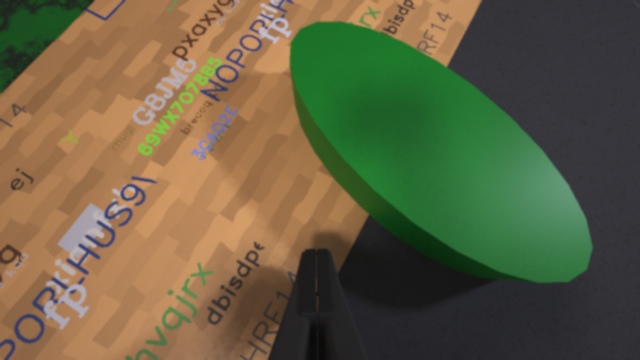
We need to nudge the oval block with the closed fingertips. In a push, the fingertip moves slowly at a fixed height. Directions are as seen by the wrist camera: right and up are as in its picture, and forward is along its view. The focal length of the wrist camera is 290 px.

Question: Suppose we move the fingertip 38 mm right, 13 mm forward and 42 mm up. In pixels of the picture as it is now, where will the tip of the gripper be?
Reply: (395, 175)

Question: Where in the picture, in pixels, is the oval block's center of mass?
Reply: (412, 151)

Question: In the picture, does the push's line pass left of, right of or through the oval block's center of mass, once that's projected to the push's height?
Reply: Through it

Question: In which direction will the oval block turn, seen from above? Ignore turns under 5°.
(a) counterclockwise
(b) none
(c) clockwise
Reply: b

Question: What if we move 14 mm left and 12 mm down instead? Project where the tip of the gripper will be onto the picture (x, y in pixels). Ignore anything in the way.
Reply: (285, 300)

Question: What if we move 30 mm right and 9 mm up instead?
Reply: (385, 252)

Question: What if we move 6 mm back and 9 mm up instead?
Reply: (316, 255)

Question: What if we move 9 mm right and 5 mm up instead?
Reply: (338, 261)

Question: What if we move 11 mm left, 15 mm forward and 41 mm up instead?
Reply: (295, 179)
